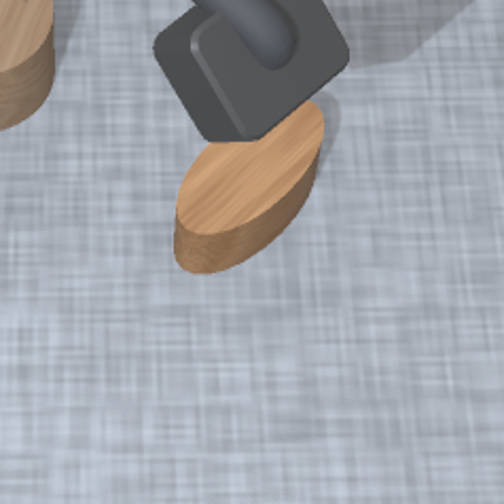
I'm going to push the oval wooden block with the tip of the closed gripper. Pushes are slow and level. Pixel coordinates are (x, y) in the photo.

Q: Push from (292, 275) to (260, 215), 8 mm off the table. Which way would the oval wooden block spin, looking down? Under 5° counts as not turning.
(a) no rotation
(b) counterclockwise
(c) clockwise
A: a
